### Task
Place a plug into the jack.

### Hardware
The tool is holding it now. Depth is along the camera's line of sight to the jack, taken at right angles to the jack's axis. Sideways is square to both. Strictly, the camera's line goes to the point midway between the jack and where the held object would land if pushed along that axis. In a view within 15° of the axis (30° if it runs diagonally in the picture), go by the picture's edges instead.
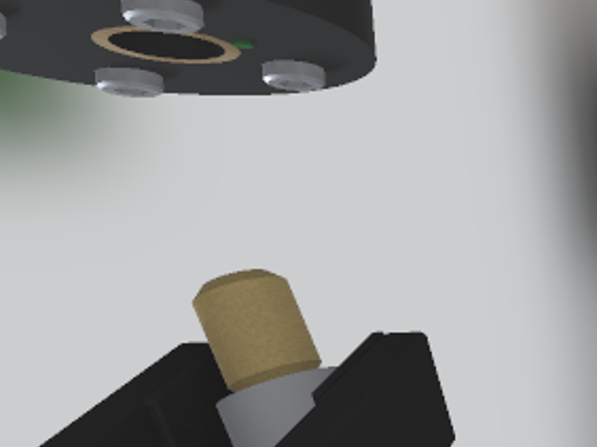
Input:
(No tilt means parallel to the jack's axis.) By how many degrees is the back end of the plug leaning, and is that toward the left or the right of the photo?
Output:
15°, toward the right.
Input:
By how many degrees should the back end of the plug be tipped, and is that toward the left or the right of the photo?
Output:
15°, toward the left.
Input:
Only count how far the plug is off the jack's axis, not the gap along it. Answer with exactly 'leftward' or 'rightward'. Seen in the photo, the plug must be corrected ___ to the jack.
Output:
leftward
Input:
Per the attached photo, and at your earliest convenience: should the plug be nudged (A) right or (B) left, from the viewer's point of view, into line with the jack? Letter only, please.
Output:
B
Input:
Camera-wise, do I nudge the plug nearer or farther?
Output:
nearer
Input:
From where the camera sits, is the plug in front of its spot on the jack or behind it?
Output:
behind
